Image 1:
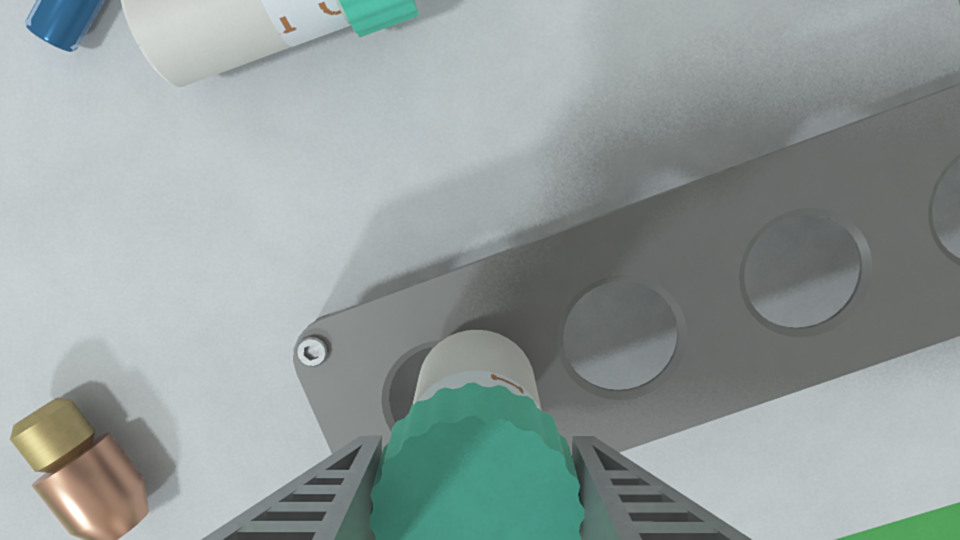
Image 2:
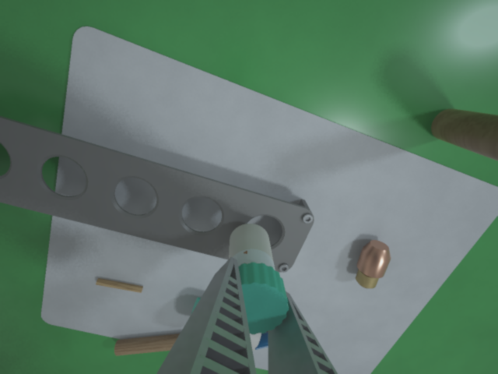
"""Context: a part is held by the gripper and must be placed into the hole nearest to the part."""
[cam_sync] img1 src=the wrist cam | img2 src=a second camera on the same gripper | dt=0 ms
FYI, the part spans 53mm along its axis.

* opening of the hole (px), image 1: x=445, y=401
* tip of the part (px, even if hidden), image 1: x=476, y=384
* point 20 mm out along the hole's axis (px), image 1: x=440, y=439
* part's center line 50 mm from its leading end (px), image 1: x=476, y=505
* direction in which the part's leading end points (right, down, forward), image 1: [0.01, -0.20, 0.98]
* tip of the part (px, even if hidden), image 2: x=249, y=239
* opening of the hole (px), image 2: x=263, y=233
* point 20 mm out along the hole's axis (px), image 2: x=266, y=252
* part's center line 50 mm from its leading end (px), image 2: x=253, y=303
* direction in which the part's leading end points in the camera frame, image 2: [-0.04, -0.39, 0.92]
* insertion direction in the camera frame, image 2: [-0.04, -0.39, 0.92]
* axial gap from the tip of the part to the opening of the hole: 6.2 mm
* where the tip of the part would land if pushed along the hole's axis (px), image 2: x=248, y=234
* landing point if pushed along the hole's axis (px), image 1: x=476, y=374
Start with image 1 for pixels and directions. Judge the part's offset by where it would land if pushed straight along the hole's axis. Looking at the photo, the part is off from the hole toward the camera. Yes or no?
Yes
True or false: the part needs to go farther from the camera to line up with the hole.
True
